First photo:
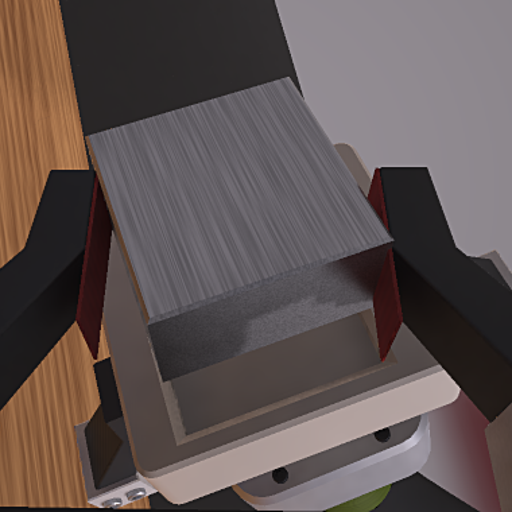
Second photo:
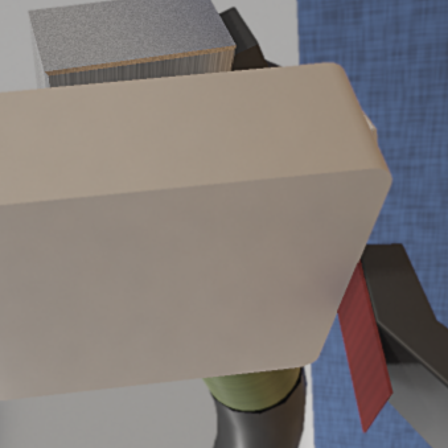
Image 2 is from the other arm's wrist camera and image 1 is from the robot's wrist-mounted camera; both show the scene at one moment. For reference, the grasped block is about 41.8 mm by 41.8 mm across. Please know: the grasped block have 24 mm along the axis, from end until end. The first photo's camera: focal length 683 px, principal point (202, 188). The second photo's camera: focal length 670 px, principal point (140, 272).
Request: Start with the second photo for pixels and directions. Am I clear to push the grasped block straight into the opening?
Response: Not yet. Tilt the grasped block's tail end 8 degrees right, pivoting on its leading end. Turn it 3 degrees clockwise, as seen from its tail end. Then push it straight in.

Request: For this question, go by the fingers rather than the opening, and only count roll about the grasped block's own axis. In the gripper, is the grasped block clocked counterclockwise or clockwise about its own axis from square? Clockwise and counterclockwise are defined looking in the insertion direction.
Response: Counterclockwise
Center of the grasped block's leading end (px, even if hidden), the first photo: (231, 255)
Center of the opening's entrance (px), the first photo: (249, 304)
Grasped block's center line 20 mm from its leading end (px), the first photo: (228, 194)
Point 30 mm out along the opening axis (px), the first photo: (228, 236)
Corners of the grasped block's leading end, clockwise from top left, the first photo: (109, 210), (283, 155), (369, 306), (165, 379)
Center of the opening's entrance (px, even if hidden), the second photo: (151, 212)
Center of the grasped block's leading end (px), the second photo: (140, 134)
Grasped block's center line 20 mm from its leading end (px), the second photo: (121, 81)
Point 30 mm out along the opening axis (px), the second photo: (135, 116)
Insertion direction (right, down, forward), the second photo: [0.11, 0.81, -0.57]
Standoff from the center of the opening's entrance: 24.7 mm
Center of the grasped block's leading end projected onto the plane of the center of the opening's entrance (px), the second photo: (153, 214)
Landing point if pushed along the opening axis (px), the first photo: (248, 308)
